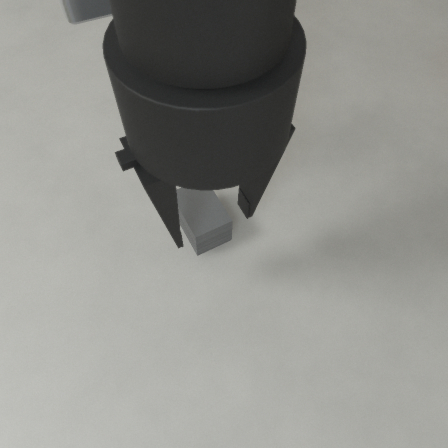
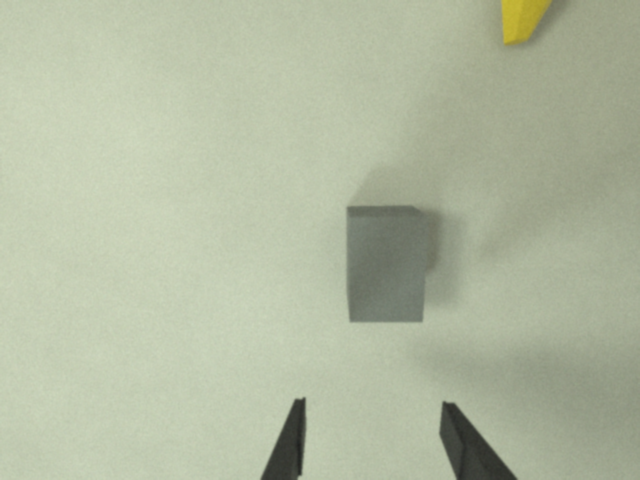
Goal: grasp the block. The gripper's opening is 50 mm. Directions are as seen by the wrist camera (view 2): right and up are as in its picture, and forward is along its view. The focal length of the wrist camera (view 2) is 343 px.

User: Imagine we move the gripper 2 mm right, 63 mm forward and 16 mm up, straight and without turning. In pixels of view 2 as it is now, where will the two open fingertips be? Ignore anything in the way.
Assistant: [314, 329] and [404, 330]

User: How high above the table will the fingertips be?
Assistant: 9 mm

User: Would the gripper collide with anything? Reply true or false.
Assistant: false
